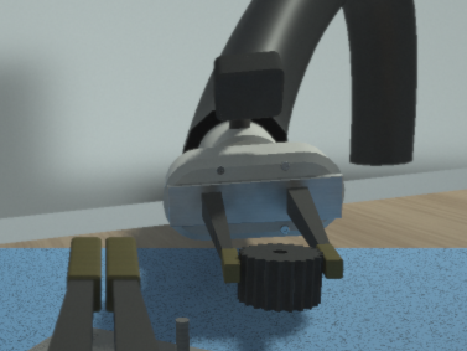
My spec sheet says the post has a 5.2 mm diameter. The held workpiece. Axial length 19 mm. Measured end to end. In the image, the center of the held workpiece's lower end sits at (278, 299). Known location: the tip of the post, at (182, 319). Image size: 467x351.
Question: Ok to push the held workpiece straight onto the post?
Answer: Not yet. Tilt the held workpiece's tail end 3 degrees nearer to the camera, pivoting on its bottom. Move the held workpiece 37.1 mm to the left and 14.5 mm nearer to the camera. Then push it straight on.
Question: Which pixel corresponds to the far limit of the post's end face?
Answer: (182, 317)
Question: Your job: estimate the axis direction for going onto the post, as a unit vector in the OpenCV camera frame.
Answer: [0.06, 0.95, 0.29]
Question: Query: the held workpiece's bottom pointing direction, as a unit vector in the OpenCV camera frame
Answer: [0.03, 0.97, 0.25]
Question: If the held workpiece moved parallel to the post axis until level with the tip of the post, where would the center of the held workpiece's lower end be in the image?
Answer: (277, 307)
